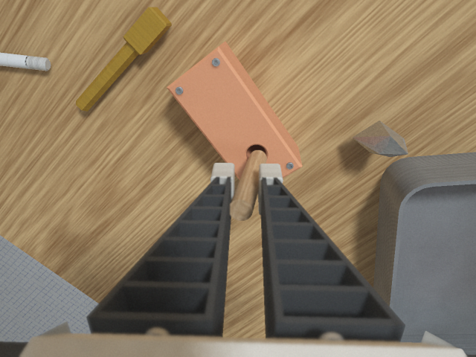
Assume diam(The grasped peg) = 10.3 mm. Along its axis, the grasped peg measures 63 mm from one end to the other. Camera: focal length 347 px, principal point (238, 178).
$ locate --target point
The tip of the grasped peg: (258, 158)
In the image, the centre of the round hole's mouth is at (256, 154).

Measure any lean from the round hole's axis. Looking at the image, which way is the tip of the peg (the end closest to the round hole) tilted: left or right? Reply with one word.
right
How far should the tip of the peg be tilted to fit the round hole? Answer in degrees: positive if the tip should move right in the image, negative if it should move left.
-5°
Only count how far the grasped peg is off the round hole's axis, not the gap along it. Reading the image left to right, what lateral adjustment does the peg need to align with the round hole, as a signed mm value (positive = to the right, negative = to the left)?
-1.2 mm
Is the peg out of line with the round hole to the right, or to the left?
right
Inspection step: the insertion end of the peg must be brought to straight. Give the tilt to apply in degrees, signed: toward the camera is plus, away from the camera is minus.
2°
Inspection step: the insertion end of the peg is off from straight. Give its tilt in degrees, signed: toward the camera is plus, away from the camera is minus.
-2°
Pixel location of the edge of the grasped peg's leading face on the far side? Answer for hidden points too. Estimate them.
(257, 166)
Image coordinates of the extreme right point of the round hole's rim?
(266, 155)
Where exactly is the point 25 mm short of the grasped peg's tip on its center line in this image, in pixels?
(252, 174)
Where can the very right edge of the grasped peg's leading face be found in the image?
(266, 159)
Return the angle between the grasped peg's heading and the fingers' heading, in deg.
9°
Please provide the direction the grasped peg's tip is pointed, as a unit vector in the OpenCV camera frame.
[0.17, -0.40, 0.90]
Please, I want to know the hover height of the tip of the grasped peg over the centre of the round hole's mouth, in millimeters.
2.9 mm
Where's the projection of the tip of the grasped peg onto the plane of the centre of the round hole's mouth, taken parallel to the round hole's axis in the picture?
(258, 156)
